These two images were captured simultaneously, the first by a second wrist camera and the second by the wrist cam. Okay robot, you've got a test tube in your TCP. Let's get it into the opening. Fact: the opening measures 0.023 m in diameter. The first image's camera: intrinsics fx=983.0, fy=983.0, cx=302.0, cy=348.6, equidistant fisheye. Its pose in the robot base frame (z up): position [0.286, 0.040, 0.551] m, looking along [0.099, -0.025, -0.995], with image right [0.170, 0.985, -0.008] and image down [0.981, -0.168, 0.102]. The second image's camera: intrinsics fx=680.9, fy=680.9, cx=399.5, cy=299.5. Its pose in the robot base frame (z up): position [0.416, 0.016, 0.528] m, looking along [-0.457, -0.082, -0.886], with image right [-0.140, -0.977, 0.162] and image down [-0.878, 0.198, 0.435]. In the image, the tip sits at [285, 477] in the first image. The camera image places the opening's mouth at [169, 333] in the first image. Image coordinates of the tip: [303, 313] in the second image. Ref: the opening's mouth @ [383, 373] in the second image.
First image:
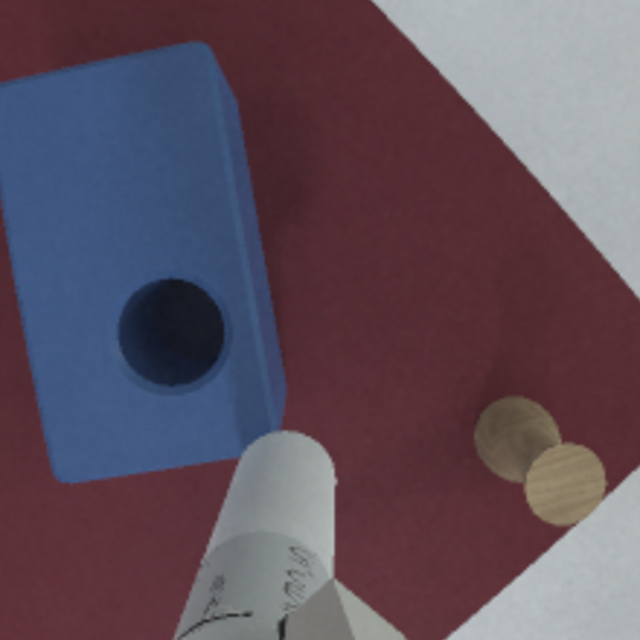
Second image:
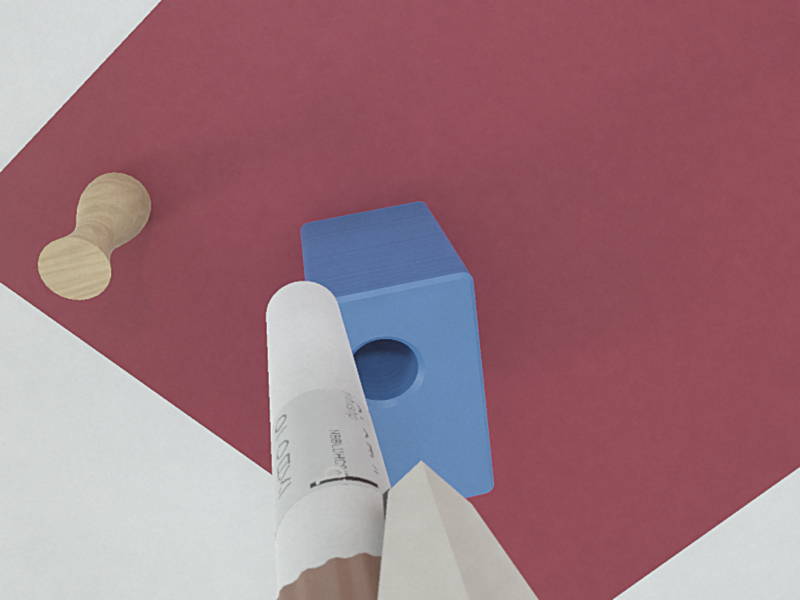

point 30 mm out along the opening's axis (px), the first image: [146, 347]
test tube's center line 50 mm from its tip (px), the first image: [268, 571]
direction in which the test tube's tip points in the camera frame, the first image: [0.04, -0.16, 0.99]
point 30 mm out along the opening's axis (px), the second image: [399, 431]
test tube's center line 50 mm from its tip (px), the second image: [318, 407]
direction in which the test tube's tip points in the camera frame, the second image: [-0.19, -0.38, 0.91]
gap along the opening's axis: 11 mm
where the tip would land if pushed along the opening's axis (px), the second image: [301, 296]
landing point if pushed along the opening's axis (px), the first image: [287, 465]
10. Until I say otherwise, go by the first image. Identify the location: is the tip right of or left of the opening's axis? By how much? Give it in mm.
right, 25 mm
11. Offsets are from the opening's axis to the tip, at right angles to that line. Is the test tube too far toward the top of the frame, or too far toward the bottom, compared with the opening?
Too far toward the bottom
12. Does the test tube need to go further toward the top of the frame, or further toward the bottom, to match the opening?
Further toward the top
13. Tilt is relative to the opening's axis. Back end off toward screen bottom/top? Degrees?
Toward screen bottom, 3°
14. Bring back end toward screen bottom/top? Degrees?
Toward screen top, 3°
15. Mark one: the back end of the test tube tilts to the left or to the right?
left
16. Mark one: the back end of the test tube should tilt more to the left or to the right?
right
